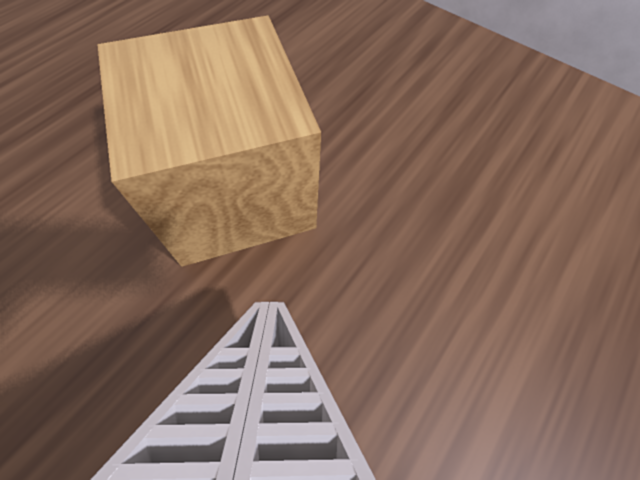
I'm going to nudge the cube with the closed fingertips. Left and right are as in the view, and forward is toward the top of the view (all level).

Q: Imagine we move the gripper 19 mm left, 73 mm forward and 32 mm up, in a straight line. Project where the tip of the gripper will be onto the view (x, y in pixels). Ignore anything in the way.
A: (209, 43)

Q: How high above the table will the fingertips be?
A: 72 mm

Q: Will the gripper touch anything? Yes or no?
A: Yes

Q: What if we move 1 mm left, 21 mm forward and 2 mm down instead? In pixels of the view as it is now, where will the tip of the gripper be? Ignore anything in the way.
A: (271, 255)

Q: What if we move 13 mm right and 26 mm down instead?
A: (316, 341)
